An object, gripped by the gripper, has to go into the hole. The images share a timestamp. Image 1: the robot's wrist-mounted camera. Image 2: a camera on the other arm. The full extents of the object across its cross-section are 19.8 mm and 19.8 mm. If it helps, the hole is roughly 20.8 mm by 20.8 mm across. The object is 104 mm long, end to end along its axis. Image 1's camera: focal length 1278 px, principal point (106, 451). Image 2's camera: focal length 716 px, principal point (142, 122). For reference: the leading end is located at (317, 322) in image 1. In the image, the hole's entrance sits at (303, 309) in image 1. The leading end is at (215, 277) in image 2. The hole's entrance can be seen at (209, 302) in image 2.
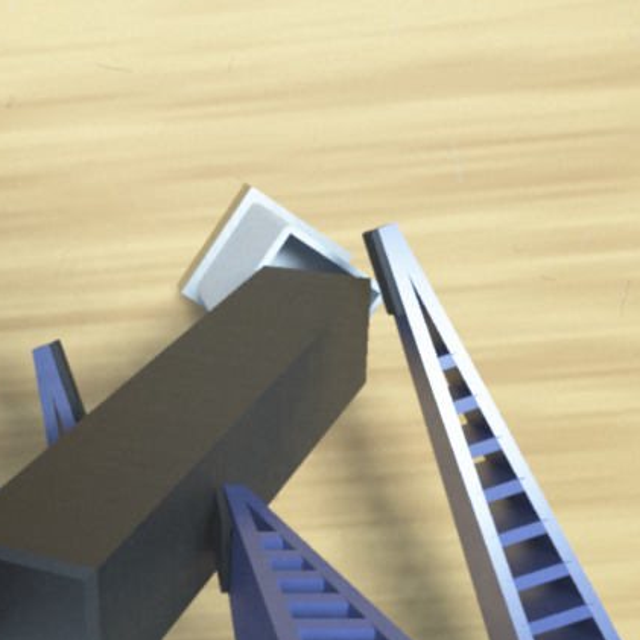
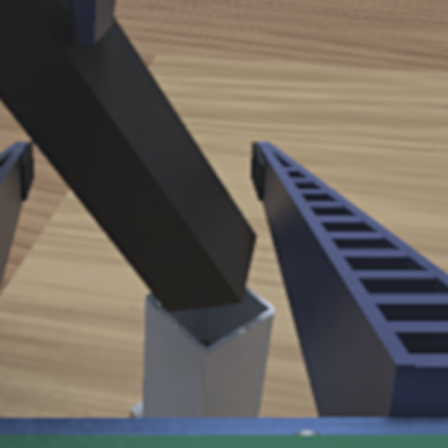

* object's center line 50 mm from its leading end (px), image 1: (206, 436)
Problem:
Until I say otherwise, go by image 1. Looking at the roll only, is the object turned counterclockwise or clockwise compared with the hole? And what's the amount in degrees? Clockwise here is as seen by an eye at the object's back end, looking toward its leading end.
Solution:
counterclockwise, 33°
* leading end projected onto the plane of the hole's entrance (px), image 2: (212, 304)
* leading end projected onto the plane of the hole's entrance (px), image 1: (307, 312)
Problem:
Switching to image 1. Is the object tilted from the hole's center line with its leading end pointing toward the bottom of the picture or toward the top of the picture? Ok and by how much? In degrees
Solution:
up, 10°
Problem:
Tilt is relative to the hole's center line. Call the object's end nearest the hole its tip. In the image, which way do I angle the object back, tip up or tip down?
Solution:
Tip down
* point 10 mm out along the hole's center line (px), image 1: (313, 320)
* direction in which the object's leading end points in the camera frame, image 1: [0.46, -0.42, 0.78]
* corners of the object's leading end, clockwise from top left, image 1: (271, 269), (367, 281), (362, 374), (270, 359)
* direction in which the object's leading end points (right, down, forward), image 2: [0.51, 0.74, 0.43]
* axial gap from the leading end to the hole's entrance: 9 mm
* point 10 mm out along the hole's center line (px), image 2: (212, 270)
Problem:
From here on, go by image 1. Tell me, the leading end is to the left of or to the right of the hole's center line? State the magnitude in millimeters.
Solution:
right, 1 mm
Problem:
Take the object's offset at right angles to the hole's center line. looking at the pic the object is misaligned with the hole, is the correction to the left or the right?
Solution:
to the left
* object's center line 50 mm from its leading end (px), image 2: (102, 119)
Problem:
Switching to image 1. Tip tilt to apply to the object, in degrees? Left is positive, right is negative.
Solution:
+30°
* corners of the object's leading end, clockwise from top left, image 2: (192, 254), (254, 243), (241, 302), (174, 311)
